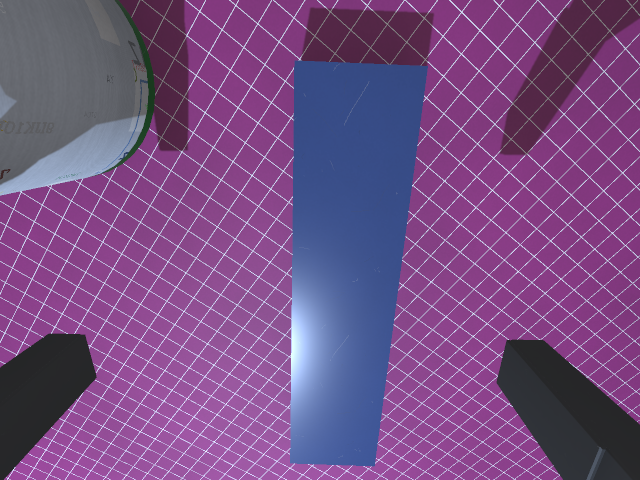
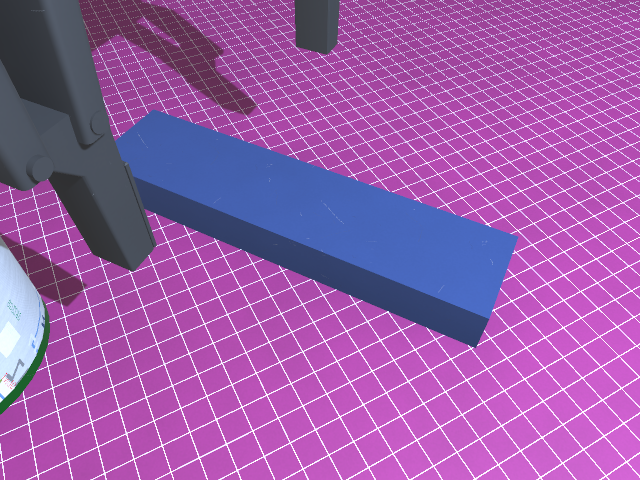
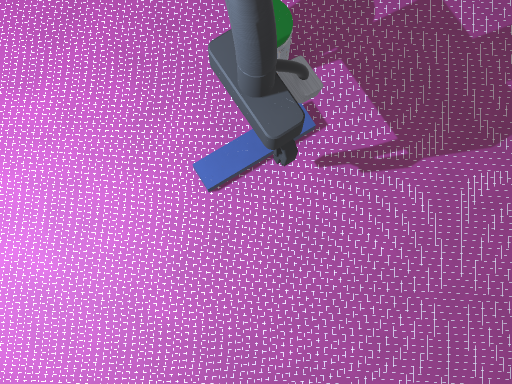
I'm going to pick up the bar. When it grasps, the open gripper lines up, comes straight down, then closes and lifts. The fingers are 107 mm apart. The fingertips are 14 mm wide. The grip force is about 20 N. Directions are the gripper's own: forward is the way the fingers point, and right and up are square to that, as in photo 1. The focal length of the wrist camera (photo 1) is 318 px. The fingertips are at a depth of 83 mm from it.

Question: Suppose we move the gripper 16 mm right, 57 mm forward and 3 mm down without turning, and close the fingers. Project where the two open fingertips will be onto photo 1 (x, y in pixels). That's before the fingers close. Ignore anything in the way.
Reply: (220, 274) and (466, 277)

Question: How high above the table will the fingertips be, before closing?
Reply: 3 mm

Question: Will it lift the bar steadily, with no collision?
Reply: Yes.
